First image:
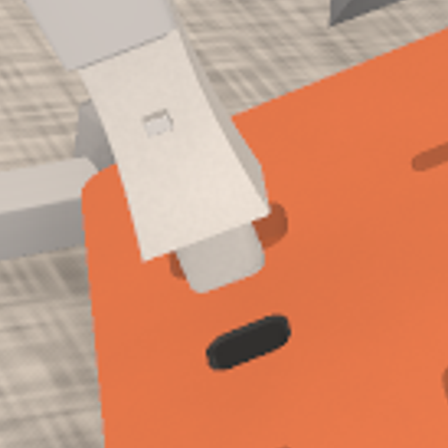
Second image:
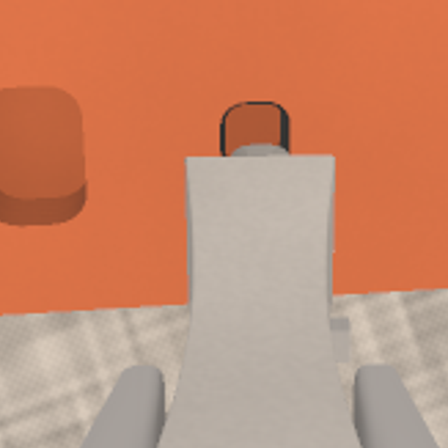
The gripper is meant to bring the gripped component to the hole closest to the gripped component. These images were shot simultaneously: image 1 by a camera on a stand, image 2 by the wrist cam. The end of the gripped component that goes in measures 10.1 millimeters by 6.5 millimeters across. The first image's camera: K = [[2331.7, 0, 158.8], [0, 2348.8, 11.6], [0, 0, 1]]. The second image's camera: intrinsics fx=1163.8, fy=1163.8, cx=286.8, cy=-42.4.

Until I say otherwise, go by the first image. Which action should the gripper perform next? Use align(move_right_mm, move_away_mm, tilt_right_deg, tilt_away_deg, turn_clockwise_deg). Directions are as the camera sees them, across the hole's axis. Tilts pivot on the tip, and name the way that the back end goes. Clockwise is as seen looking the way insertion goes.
align(-1.6, -0.1, -2, -5, 0)
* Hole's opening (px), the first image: (248, 342)
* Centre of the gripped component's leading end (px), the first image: (228, 271)
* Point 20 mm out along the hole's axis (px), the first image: (189, 220)
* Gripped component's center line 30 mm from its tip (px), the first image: (141, 68)
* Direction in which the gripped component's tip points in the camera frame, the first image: [0.36, 0.86, 0.36]
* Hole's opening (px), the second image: (255, 147)
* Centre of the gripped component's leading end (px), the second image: (260, 186)
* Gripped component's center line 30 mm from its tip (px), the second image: (259, 378)
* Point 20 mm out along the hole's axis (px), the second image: (272, 250)
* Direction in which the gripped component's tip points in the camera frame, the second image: [-0.02, -0.32, 0.95]
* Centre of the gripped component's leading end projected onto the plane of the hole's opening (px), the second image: (252, 135)
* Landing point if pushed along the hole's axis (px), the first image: (259, 336)
